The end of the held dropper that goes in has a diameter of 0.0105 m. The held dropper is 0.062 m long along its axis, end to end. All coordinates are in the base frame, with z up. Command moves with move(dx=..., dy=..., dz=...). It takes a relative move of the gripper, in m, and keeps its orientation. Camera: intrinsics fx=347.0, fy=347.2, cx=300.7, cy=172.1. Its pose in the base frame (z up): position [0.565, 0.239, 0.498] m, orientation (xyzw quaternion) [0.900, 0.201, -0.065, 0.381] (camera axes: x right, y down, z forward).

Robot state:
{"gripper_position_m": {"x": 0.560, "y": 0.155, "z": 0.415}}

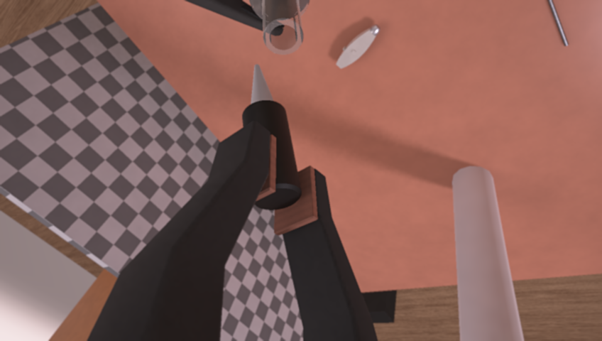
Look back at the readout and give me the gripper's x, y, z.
{"x": 0.560, "y": 0.155, "z": 0.415}
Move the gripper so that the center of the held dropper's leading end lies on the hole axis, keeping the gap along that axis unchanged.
move(dx=0.009, dy=0.009, dz=-0.003)
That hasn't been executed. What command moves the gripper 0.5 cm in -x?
move(dx=-0.005, dy=0.000, dz=0.000)
